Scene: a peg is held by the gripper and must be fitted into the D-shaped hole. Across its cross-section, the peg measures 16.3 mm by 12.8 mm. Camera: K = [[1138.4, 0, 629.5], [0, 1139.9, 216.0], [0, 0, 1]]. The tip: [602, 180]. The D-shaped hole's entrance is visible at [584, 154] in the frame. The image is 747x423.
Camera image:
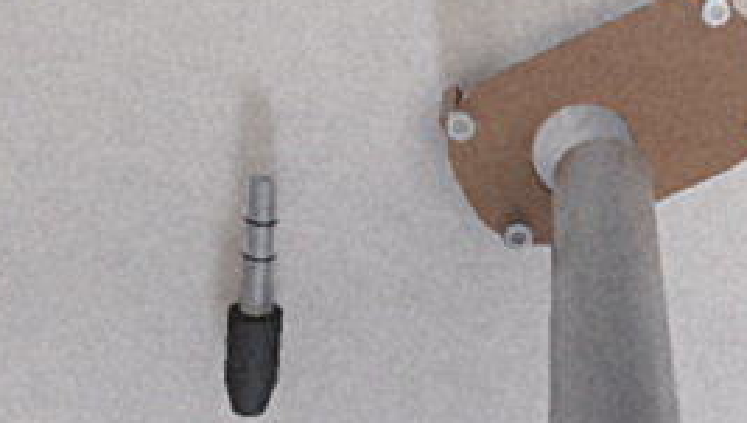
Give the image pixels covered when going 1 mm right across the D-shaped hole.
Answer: 5.5

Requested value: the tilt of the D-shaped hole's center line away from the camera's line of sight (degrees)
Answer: 20°

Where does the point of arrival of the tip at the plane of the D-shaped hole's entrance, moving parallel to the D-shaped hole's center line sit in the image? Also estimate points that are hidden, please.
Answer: [592, 138]

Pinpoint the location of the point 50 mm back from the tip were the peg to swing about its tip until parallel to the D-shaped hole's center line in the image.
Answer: [634, 327]

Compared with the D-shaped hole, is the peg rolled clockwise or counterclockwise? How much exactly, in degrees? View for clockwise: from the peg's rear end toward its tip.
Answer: clockwise, 3°

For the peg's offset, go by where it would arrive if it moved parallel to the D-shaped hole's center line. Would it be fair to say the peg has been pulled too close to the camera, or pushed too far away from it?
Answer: pulled

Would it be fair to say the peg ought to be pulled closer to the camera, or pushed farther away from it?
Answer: pushed

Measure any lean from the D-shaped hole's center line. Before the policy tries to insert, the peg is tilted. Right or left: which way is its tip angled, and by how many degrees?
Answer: Right, 5 degrees

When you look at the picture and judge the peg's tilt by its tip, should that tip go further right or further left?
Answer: The tip should go further left.

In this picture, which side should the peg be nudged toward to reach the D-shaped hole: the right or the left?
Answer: It should be nudged toward the left.

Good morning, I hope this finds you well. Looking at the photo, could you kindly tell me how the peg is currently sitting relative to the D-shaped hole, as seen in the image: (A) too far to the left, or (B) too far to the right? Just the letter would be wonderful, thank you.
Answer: B

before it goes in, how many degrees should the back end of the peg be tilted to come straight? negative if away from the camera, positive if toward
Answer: +11°

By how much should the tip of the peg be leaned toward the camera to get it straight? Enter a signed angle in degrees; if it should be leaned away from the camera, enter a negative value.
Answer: -11°
